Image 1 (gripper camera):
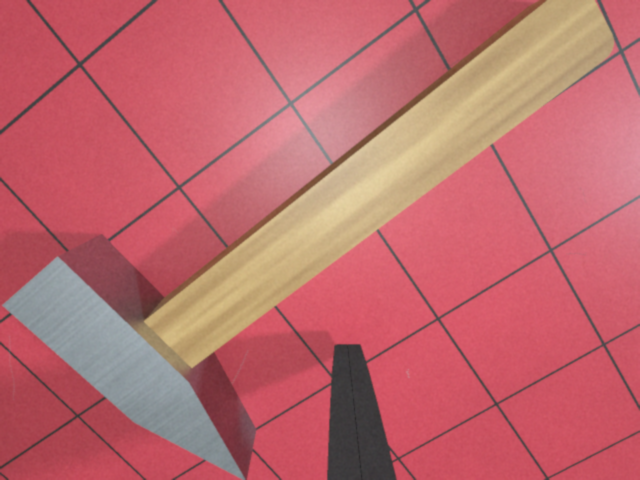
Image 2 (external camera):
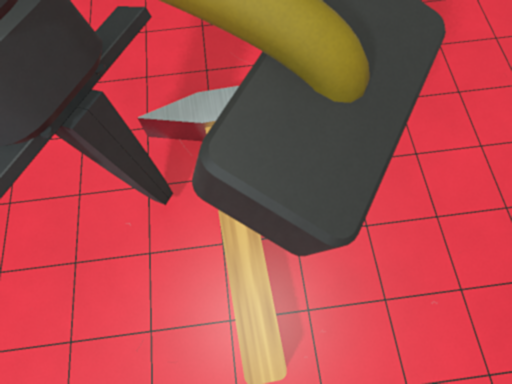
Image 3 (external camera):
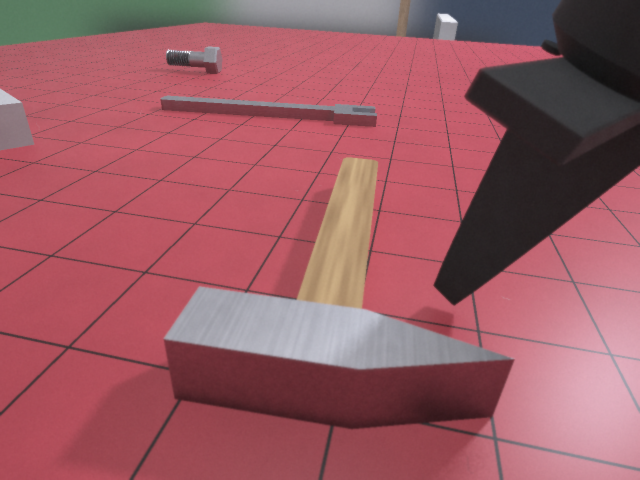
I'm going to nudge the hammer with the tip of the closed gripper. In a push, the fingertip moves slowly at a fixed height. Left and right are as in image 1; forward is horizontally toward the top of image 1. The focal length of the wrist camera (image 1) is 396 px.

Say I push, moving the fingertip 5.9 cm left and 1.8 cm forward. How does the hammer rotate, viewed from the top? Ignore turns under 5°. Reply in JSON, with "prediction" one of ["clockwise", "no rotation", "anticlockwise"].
{"prediction": "anticlockwise"}

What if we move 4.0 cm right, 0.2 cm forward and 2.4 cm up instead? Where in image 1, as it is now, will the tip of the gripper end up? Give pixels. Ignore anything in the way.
(495, 390)

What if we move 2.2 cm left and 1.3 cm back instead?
(283, 384)
